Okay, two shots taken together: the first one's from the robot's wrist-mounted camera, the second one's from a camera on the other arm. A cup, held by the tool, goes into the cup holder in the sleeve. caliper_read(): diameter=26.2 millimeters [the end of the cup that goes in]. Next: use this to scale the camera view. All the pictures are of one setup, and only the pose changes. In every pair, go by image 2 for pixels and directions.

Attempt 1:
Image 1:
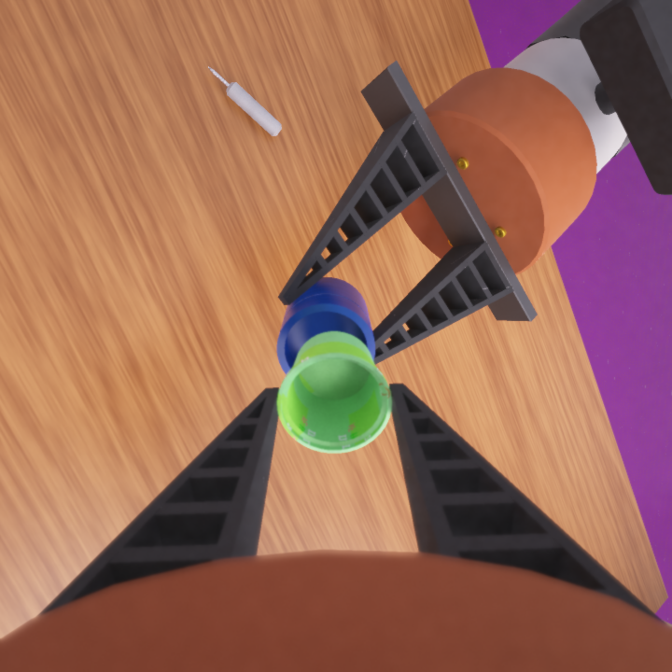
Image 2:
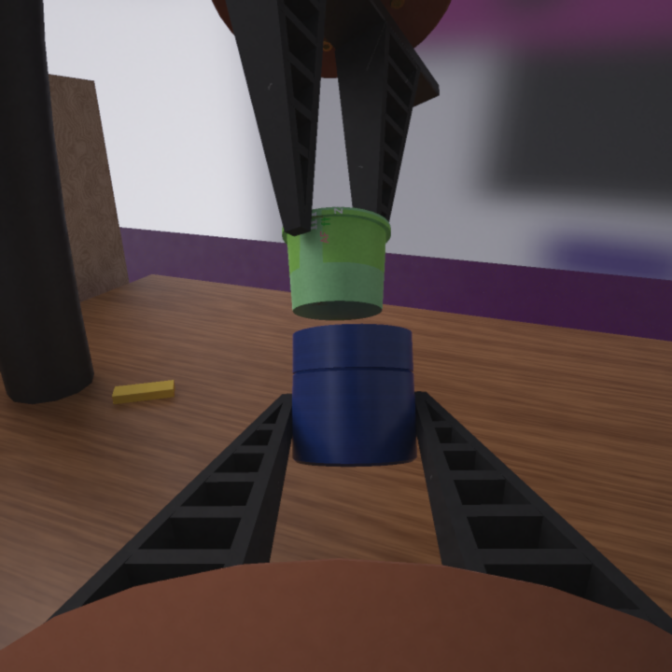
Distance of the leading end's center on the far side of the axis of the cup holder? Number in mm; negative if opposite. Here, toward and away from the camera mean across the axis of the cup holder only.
0
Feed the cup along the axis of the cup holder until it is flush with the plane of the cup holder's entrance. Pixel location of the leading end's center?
(337, 335)

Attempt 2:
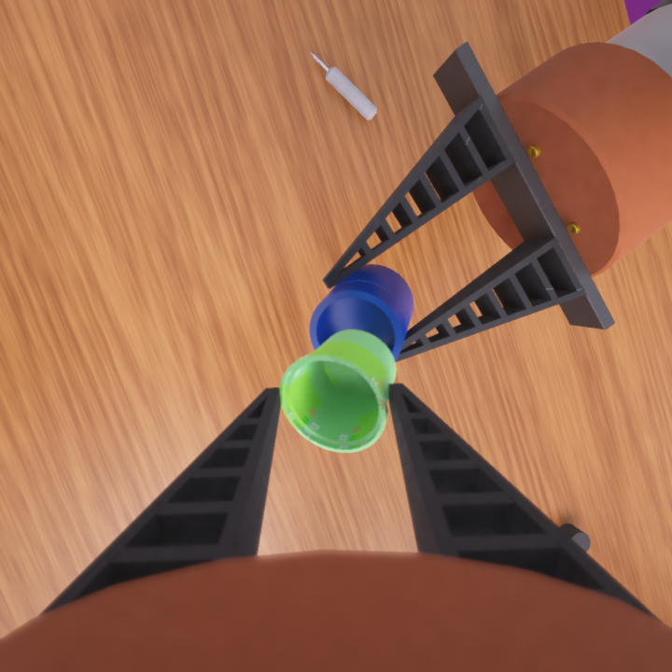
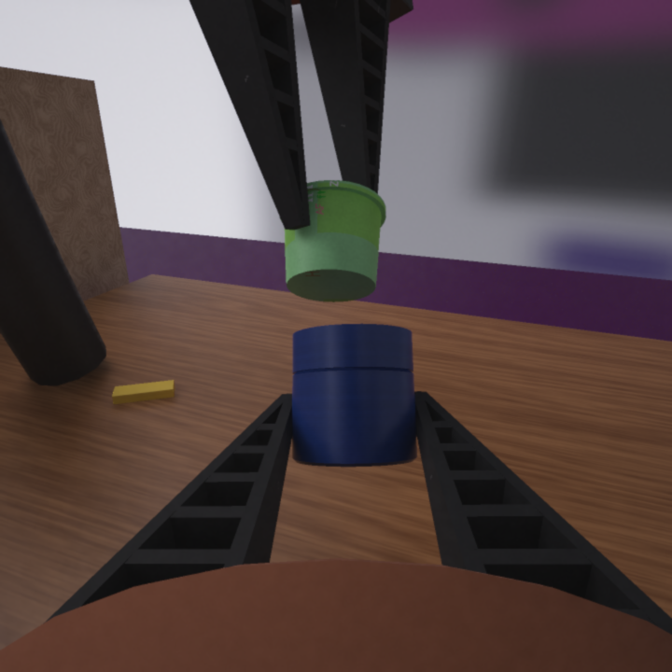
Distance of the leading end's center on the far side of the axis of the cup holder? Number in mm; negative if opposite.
-1
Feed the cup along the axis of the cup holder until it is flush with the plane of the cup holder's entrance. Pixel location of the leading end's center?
(331, 334)

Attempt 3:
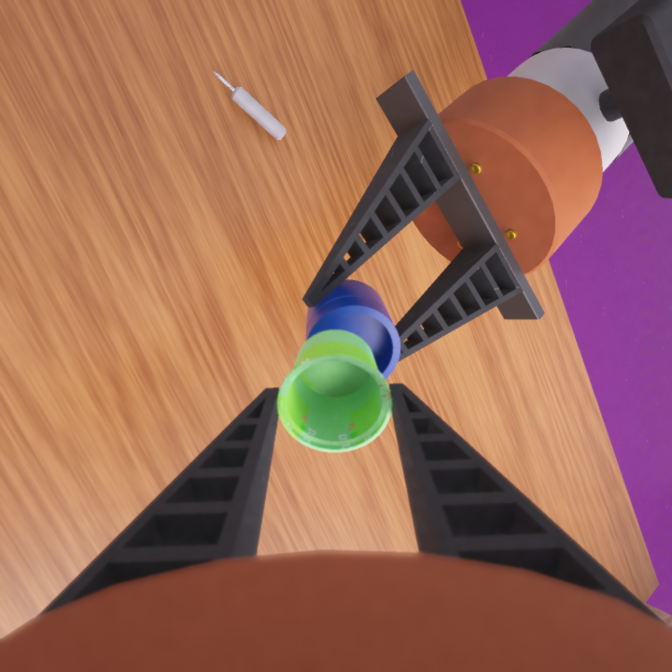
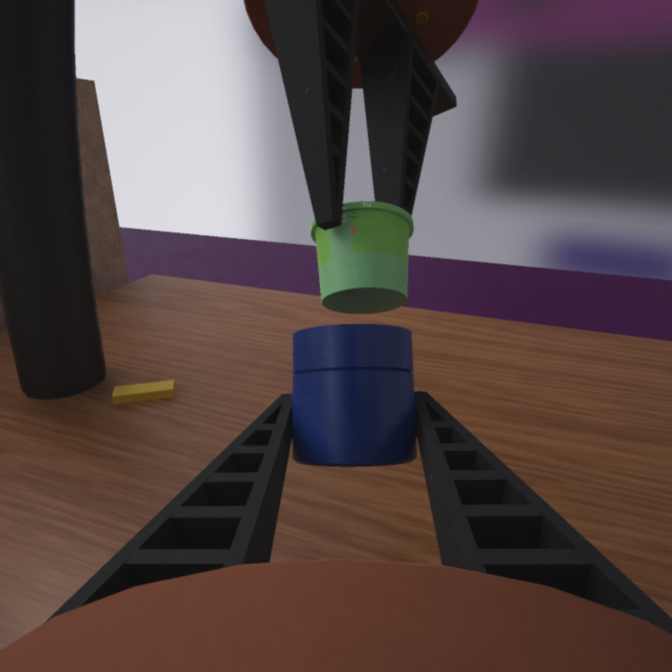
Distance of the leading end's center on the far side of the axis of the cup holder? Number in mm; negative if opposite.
6
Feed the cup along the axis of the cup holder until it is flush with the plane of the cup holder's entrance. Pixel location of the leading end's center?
(365, 338)

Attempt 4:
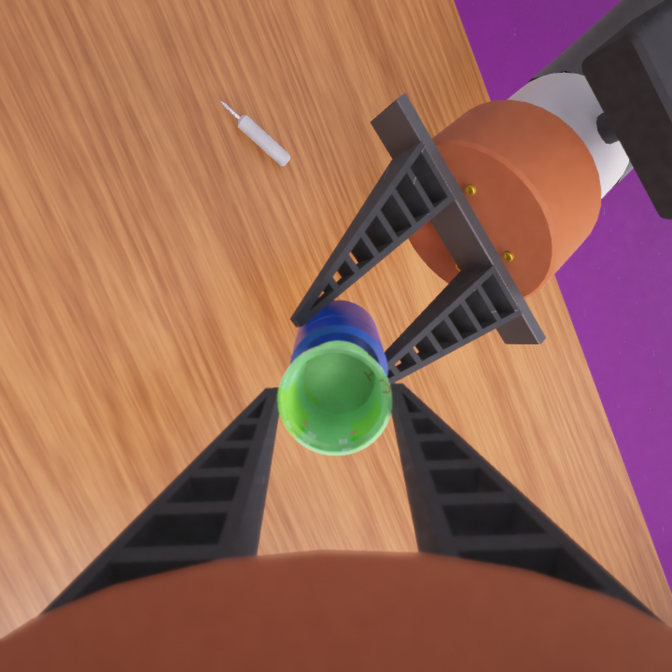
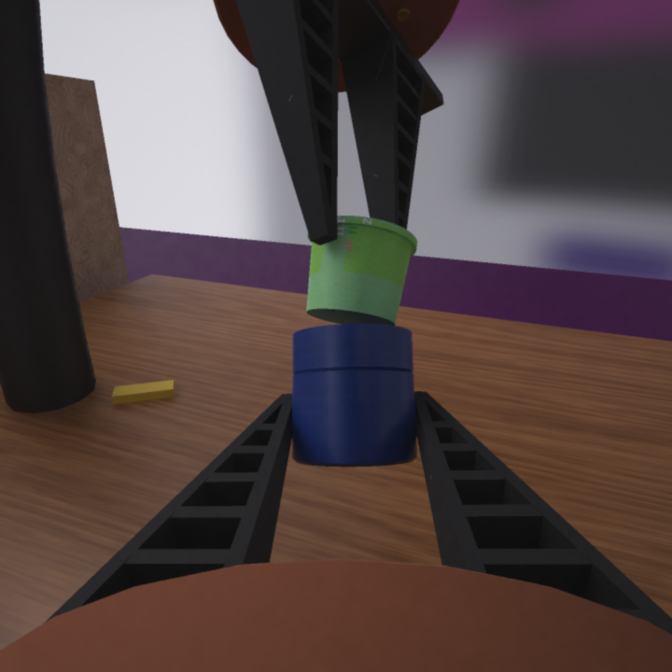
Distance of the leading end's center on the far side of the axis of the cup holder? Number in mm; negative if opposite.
0
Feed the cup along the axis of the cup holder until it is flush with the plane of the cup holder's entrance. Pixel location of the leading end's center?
(350, 335)

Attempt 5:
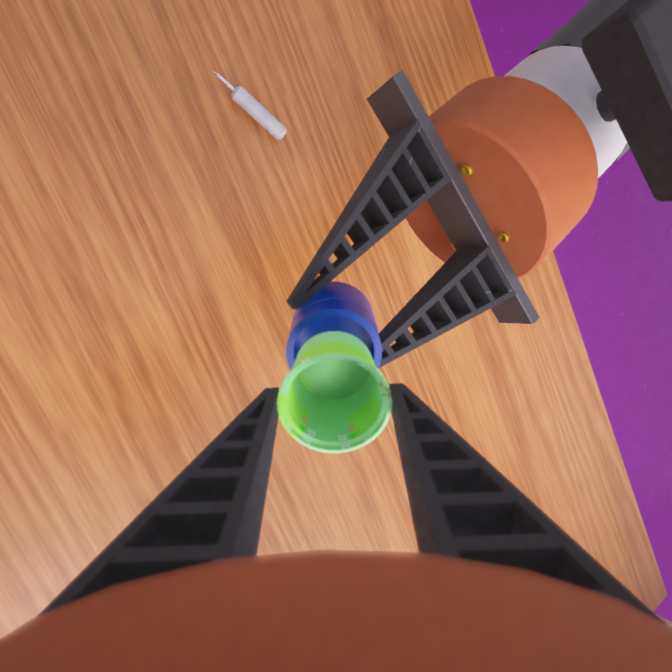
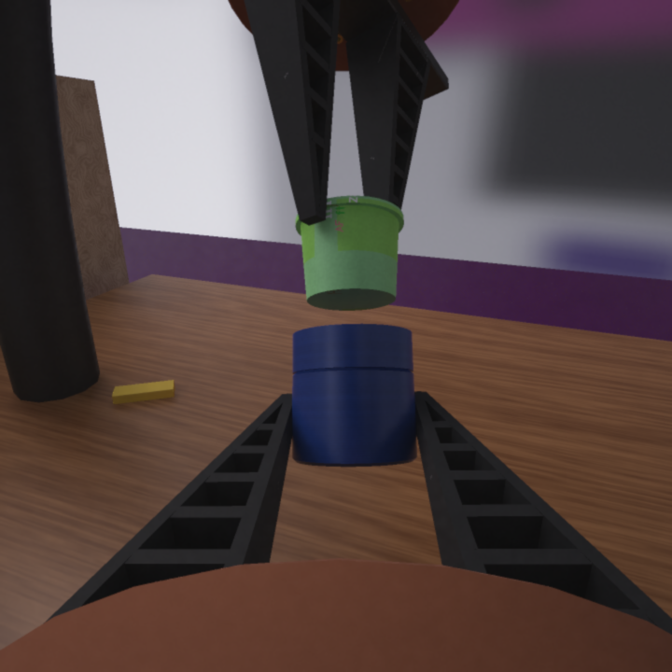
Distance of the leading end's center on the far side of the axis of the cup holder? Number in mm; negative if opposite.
0
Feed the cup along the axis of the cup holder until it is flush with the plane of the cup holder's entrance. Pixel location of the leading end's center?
(351, 335)
